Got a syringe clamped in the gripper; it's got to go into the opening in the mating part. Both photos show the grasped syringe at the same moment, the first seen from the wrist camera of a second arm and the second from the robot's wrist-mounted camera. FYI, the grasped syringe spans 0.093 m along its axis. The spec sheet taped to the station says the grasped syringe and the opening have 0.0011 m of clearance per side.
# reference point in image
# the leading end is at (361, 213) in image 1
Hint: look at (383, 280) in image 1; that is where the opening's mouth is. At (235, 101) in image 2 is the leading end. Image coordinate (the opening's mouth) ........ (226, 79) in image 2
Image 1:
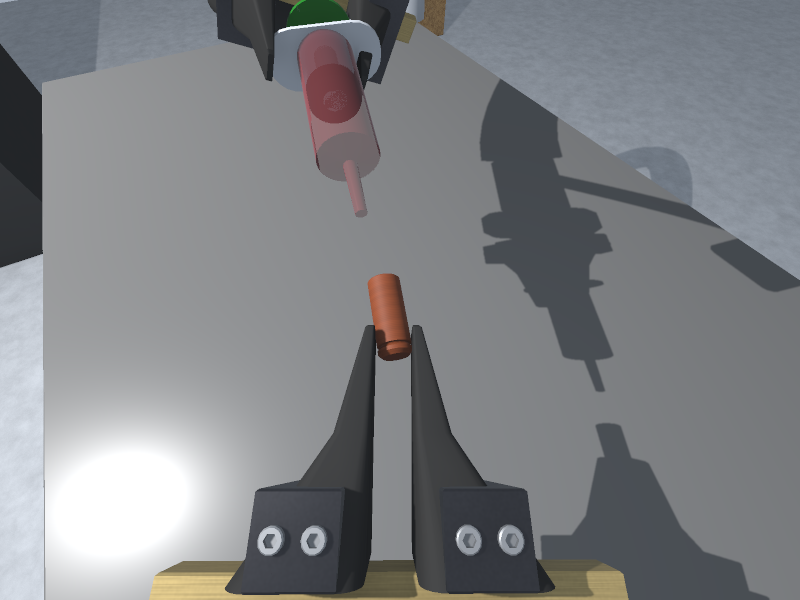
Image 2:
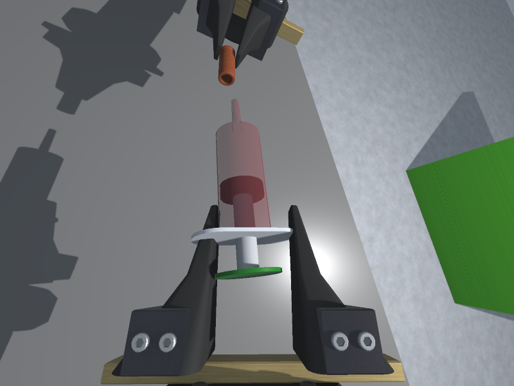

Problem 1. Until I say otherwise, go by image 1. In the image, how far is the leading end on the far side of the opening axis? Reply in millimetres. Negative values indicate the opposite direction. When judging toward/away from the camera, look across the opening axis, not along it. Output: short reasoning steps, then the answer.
Image 1: leading end at (361, 213), opening at (383, 280)
Image 2: leading end at (235, 101), opening at (226, 79)
Let g be the gap along the axis, d the offset away from image 1's camera, and s the offset to the right in image 1
s ≈ -3.6 mm
In image 1 it looks 22.8 mm out along the axis: 0.89 g - 0.45 d - 0.01 s = 22.8
In image 2 it looks 10.8 mm out along the axis: 0.66 g + 0.73 d - 0.2 s = 10.8
Solving: g = 22.3 mm, d = -6.4 mm
=> -6.4

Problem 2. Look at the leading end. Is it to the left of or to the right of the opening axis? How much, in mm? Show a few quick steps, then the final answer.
Leading end at (361, 213), opening at (383, 280)
Gap along the axis ≈ 22.3 mm
Pushed straight in, it lands at (370, 273)
Its miss has a component of 11.5 px to the left
Scale that way ≈ 3.22 px/mm
Offset = 11.5 / 3.22 = 3.6 mm
=> 3.6 mm left

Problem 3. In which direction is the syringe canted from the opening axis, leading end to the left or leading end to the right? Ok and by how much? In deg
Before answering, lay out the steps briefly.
Leading end at (361, 213)
50 mm back along its center line: (336, 105)
If it were straight, that would be at (345, 108)
The difference has a component of 7.9 px to the left
At about 2.64 px/mm, that's 7.9 / 2.64 = 3.0 mm
Its rear end leans asin(3.0 / 50) = 3° that way, so its leading end points to the right
=> 3° right

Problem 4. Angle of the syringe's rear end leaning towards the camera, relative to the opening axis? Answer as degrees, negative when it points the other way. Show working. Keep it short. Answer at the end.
Leading end at (361, 213)
50 mm back along its center line: (336, 105)
If it were straight, that would be at (345, 108)
The difference has a component of 3.8 px nearer to the camera
At about 2.38 px/mm, that's 3.8 / 2.38 = 1.6 mm
Its rear end leans asin(1.6 / 50) = 2° that way, so its leading end points further from the camera
=> +2
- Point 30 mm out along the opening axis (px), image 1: (370, 205)
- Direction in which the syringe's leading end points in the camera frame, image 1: [0.23, 0.90, -0.36]
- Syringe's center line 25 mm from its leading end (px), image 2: (237, 138)
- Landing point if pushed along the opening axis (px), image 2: (235, 73)
